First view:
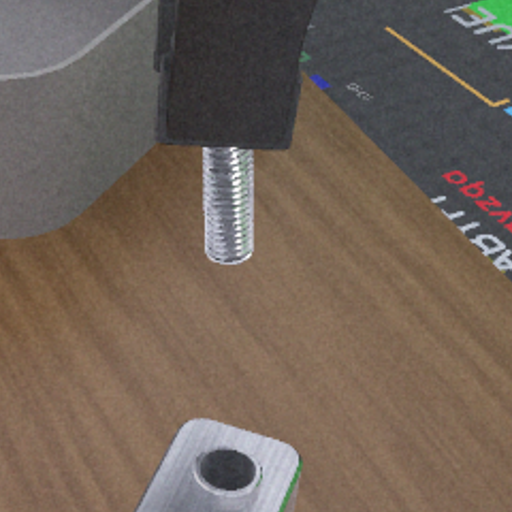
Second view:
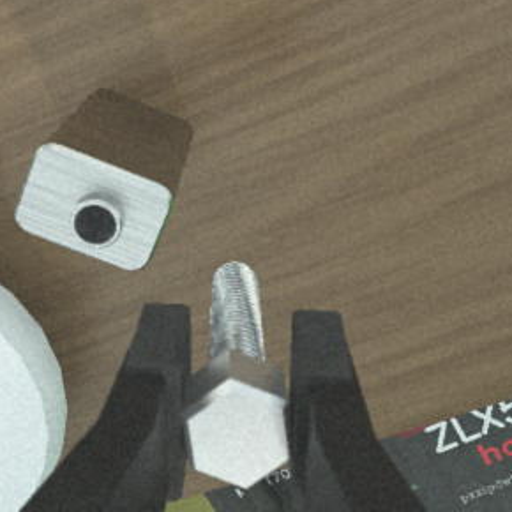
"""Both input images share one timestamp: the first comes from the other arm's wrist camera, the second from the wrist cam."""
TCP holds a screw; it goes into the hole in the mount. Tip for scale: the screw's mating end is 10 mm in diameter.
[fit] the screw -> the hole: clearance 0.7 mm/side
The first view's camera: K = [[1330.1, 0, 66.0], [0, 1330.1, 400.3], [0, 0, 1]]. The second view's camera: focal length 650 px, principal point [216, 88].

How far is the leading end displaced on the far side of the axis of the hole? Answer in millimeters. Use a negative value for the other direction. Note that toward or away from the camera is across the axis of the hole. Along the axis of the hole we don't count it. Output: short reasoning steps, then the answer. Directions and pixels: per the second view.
The second view: leading end at [235, 281], hole at [95, 224]
The first view: leading end at [228, 252], hole at [228, 469]
Let g be the gap along the axis, d the offset away from the second view's camera, and s the offset to the right in the second view
s ≈ 36.0 mm
In the second view it looks -2.6 mm out along the axis: 0.5 g + 0.85 d - 0.18 s = -2.6
In the first view it looks 44.8 mm out along the axis: 0.68 g - 0.1 d + 0.72 s = 44.8
Solving: g = 26.2 mm, d = -10.8 mm
=> -10.8
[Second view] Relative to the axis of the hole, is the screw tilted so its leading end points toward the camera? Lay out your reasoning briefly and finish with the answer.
Leading end at [235, 281]
50 mm back along its center line: [238, 438]
If it were straight, that would be at [223, 467]
The difference has a component of 29.7 px toward the camera
At about 5.72 px/mm, that's 29.7 / 5.72 = 5.2 mm
Its tail end leans asin(5.2 / 50) = 6° that way, so its leading end points away from the camera
=> no
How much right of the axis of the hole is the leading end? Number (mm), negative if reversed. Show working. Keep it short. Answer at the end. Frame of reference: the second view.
Leading end at [235, 281], hole at [95, 224]
Gap along the axis ≈ 25.9 mm
Pushed straight in, it lands at [238, 227]
Its miss has a component of 138.1 px right
Scale that way ≈ 3.84 px/mm
Offset = 138.1 / 3.84 = 36.0 mm
=> 36.0
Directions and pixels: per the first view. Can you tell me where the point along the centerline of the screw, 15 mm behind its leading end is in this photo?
[228, 191]
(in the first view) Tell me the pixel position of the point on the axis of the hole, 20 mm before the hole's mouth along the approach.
[237, 398]
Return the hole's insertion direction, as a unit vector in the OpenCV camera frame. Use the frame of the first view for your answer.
[-0.01, 0.71, 0.70]
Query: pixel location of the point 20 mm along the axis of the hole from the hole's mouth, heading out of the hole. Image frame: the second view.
[74, 263]
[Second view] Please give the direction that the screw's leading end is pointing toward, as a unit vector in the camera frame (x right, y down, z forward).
[0.02, -0.16, 0.99]
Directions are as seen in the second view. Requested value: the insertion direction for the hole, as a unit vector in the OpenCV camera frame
[0.06, -0.25, 0.97]
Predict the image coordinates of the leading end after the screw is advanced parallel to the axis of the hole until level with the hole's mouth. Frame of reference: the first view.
[218, 344]
